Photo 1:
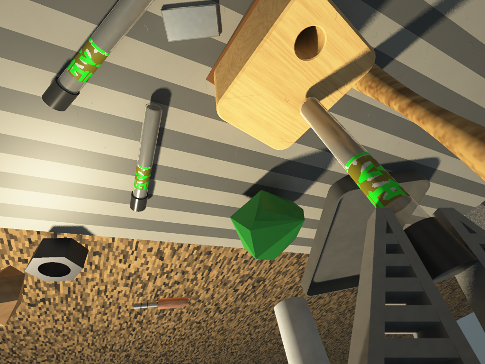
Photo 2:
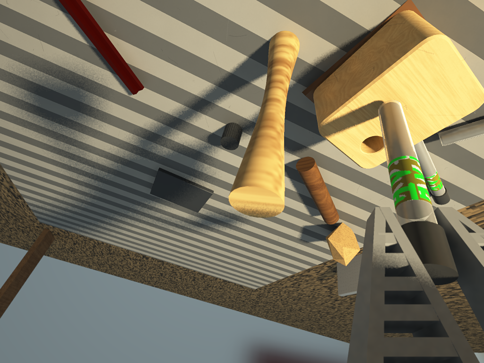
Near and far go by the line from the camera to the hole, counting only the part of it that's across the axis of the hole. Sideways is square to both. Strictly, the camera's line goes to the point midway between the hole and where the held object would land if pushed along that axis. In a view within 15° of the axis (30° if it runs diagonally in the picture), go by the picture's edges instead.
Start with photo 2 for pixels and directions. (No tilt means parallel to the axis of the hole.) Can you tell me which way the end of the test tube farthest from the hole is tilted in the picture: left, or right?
Left
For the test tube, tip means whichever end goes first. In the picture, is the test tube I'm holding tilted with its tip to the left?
No
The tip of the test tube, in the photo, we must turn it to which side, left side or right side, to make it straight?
left
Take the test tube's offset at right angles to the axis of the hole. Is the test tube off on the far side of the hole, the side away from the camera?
No
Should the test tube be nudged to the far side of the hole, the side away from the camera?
Yes
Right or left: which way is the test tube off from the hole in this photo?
It's off to the right.
